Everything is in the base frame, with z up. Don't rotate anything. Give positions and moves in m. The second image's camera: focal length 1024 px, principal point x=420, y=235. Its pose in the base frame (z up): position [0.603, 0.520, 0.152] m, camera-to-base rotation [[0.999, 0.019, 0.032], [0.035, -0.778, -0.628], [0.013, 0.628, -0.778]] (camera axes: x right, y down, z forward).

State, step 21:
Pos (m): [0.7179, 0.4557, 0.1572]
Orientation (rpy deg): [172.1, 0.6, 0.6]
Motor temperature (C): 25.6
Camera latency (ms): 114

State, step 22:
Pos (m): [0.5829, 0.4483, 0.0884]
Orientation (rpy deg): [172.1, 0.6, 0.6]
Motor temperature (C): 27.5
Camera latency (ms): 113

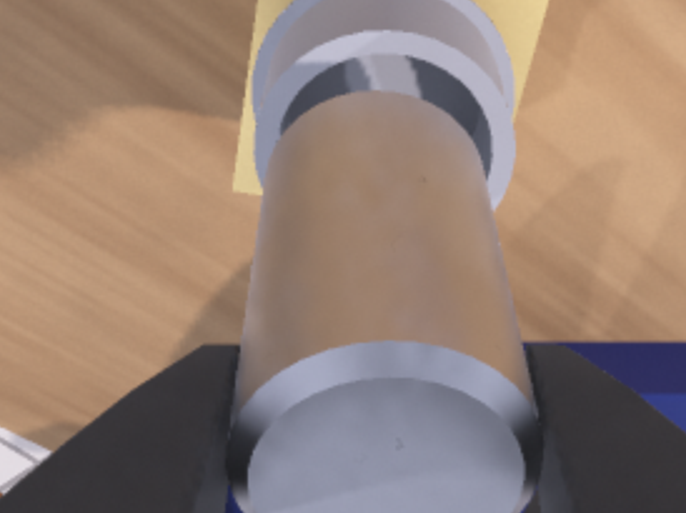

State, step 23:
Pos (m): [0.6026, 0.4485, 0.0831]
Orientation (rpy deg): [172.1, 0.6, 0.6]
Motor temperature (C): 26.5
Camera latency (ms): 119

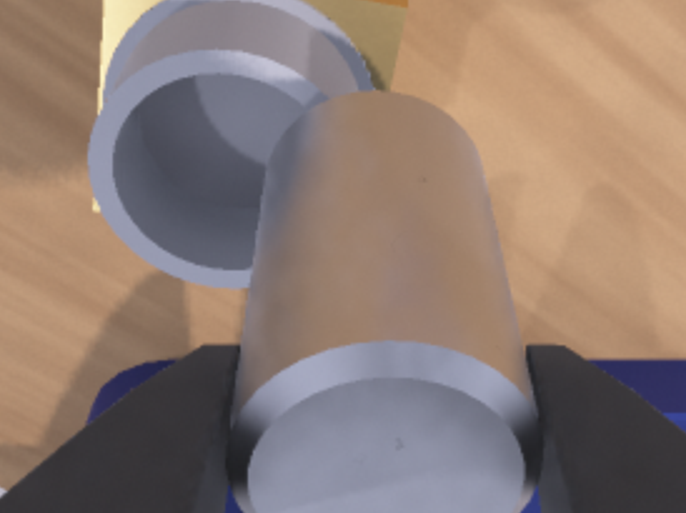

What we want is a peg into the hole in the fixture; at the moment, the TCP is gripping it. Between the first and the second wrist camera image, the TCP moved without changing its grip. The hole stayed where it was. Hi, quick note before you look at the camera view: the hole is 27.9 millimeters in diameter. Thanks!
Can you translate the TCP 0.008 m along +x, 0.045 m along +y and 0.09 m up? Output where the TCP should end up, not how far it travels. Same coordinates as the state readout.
[0.6106, 0.4935, 0.1731]
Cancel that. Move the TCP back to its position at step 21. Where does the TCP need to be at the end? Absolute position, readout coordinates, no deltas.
[0.7179, 0.4557, 0.1572]
